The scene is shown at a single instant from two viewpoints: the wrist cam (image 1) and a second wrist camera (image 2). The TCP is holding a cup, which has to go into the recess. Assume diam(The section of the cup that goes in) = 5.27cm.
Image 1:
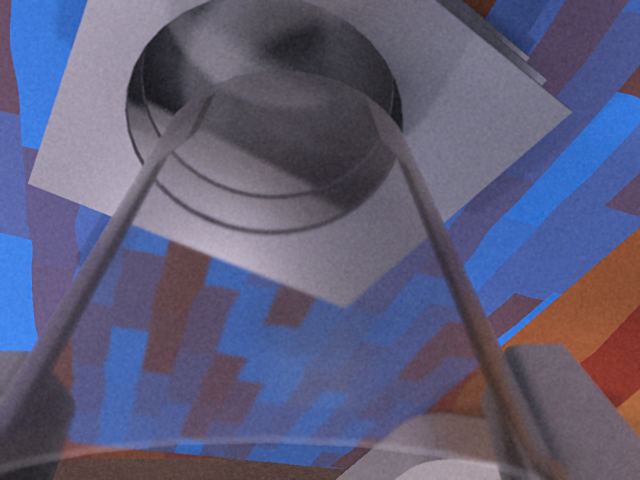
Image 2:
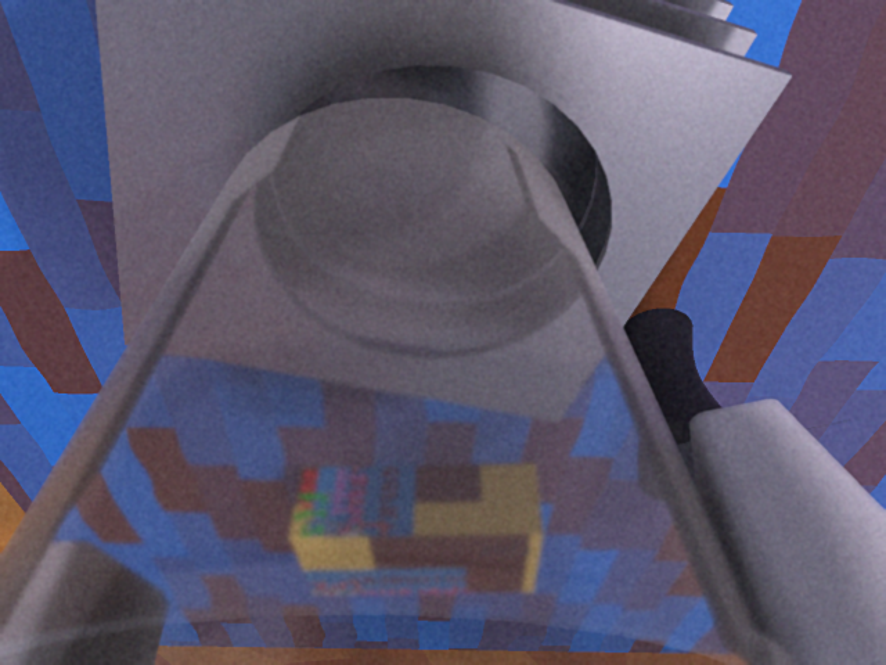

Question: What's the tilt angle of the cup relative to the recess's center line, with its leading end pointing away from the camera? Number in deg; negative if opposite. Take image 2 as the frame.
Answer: 0

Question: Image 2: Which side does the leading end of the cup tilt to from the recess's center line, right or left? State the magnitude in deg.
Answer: Left, 1 deg

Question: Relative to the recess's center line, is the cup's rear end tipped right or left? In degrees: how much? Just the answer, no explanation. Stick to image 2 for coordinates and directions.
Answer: Right, 1 deg

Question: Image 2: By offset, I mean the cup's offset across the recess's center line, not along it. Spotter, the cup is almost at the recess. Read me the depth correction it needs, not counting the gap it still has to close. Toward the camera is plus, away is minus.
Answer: -4 mm

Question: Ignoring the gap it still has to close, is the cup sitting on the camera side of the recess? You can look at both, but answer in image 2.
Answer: Yes

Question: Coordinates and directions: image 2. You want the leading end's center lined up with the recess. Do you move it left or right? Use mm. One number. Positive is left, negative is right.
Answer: -6

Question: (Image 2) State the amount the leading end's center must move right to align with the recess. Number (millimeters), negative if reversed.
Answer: +6
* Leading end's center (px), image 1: [286, 191]
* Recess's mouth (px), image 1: [267, 138]
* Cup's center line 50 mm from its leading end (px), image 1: [275, 430]
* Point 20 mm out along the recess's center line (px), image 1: [263, 198]
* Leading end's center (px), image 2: [396, 265]
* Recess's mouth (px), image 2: [433, 239]
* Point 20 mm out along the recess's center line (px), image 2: [432, 324]
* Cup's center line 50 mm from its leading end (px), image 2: [380, 597]
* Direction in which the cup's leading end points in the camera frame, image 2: [-0.02, -0.71, 0.70]
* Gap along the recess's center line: 11 mm
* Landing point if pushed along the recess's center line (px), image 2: [399, 220]
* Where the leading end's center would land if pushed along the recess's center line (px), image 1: [286, 158]
